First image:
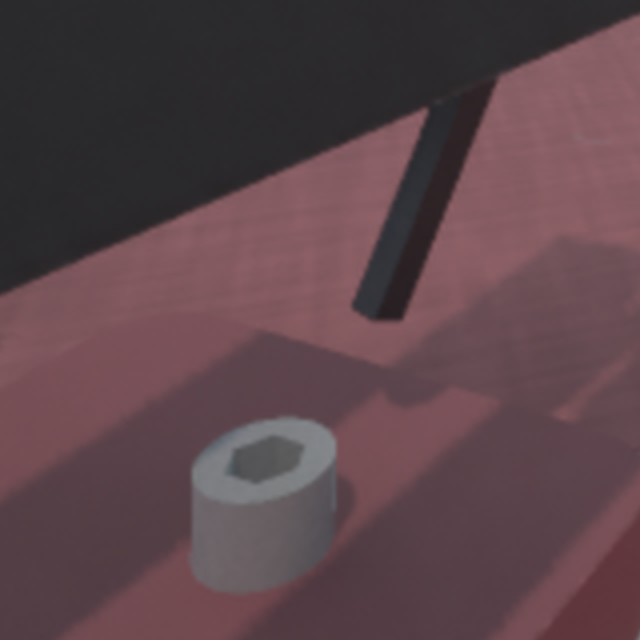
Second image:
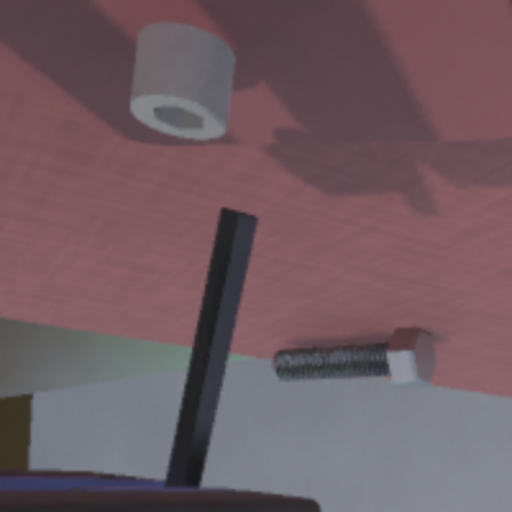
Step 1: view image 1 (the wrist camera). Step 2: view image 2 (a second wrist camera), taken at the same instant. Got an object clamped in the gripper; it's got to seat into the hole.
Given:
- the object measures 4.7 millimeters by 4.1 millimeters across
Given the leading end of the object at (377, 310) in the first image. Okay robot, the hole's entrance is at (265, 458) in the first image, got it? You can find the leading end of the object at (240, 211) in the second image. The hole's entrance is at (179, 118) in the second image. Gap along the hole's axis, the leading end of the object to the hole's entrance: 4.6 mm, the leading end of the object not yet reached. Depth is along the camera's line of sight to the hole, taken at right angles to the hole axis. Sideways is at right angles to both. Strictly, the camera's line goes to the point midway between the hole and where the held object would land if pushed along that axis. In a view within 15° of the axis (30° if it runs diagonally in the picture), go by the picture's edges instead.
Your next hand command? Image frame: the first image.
Swing the object's back end 19° left, pivoting on its tip. Move the object 7 mm left and 10 mm toward the camera. Then push it straight in.
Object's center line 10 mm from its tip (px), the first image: (425, 190)
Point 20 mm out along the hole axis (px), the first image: (270, 188)
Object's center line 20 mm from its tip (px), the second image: (203, 388)
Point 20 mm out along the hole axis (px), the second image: (154, 325)
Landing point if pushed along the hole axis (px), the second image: (245, 169)
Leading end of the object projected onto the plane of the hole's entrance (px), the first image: (376, 364)
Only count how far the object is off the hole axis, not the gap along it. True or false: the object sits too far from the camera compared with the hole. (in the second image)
True
